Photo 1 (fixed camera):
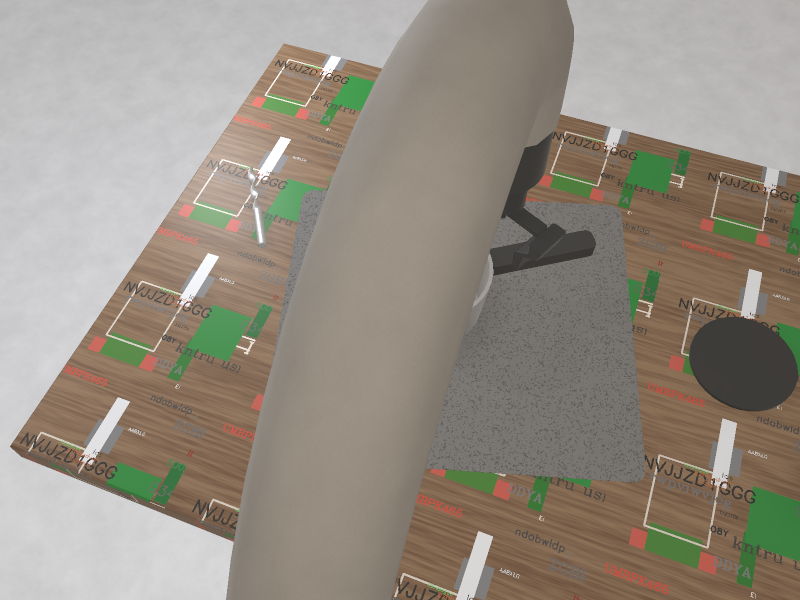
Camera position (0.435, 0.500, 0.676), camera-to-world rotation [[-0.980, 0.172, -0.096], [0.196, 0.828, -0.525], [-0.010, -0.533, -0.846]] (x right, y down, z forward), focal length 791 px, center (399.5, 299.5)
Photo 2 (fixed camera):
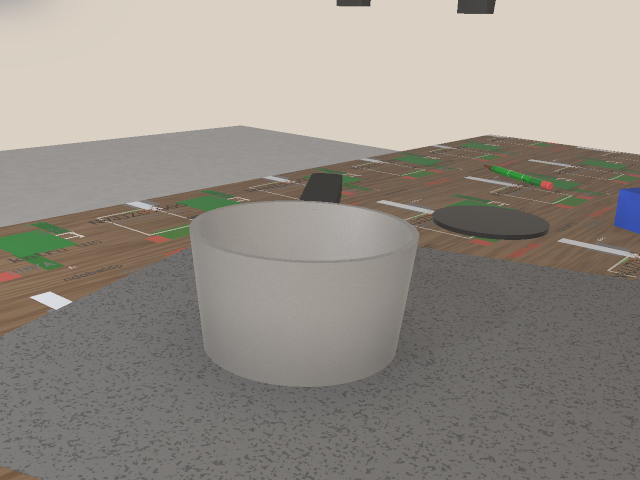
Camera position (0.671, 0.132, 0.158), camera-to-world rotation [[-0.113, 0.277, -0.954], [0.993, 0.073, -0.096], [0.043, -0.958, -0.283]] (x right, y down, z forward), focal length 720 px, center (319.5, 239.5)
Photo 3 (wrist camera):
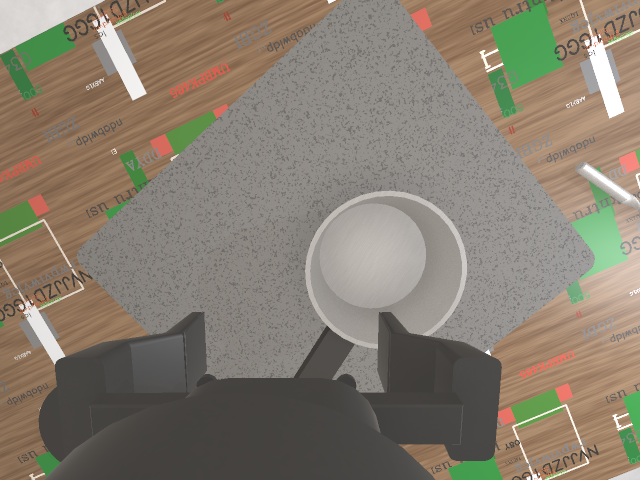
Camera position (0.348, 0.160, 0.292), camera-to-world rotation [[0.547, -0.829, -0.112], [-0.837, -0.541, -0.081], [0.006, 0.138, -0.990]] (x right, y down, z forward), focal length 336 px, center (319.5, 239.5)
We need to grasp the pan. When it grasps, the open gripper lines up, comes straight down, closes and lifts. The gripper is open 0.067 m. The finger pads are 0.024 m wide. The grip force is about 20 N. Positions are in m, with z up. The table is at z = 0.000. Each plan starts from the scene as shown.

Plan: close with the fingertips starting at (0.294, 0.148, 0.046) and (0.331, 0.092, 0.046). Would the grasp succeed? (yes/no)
yes

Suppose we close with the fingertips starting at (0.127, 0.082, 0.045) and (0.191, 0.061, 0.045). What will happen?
A finger catches its edge, and pushes it aside.

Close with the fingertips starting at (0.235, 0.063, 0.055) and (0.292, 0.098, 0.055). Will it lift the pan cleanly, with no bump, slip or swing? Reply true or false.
false

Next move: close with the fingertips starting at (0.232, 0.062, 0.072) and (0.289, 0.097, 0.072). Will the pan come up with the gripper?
No.

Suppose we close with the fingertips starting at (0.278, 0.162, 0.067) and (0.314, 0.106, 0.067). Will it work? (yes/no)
no

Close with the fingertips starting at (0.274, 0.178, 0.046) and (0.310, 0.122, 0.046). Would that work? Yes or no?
Yes

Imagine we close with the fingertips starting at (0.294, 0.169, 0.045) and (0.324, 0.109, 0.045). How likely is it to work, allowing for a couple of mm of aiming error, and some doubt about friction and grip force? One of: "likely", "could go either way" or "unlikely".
likely
